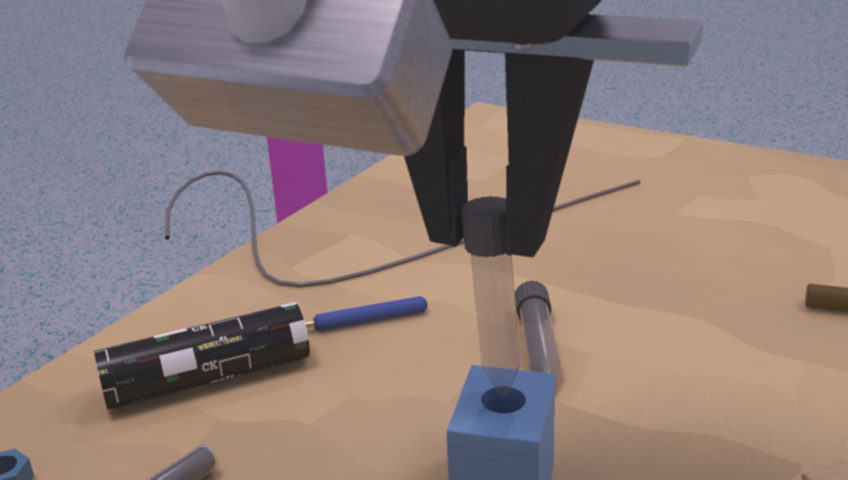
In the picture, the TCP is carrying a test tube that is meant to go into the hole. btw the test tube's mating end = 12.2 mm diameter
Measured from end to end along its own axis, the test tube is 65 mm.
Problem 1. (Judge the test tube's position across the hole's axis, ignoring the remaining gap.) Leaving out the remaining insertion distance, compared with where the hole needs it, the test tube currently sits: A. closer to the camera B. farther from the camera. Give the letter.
B
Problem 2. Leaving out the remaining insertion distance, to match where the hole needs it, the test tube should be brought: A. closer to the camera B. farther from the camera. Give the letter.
A
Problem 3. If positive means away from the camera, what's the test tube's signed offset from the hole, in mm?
+1.2 mm
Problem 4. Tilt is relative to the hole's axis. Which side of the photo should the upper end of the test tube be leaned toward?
The right.
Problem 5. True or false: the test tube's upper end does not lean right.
true
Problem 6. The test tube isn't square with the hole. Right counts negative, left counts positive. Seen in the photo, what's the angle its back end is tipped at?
4°
